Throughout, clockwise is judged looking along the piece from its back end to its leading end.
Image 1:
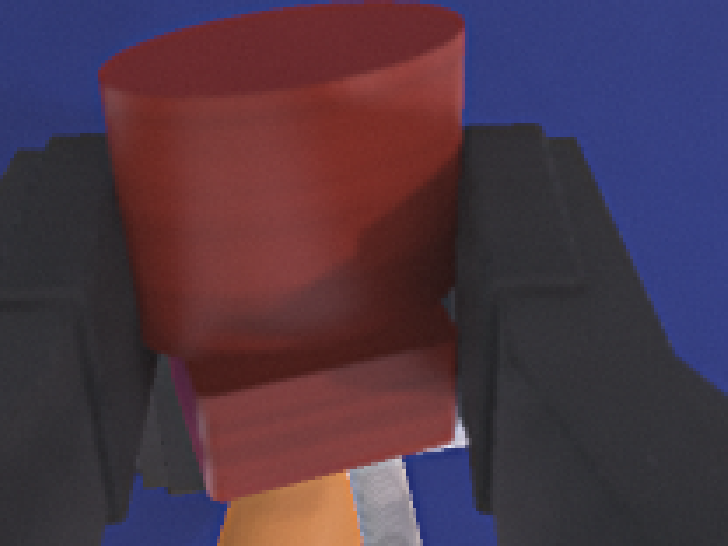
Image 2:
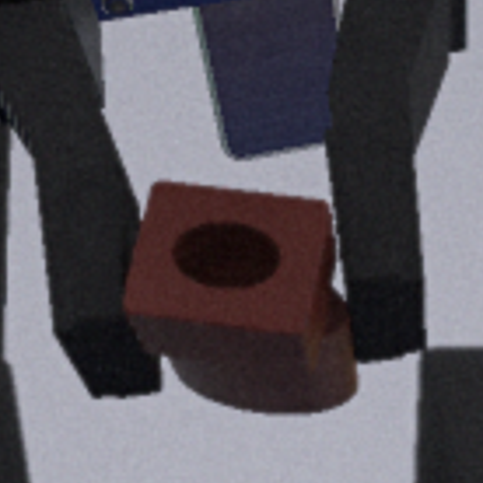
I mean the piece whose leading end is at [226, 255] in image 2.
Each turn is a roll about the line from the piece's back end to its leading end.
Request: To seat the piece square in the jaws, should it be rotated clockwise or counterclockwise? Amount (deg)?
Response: Clockwise, 17°
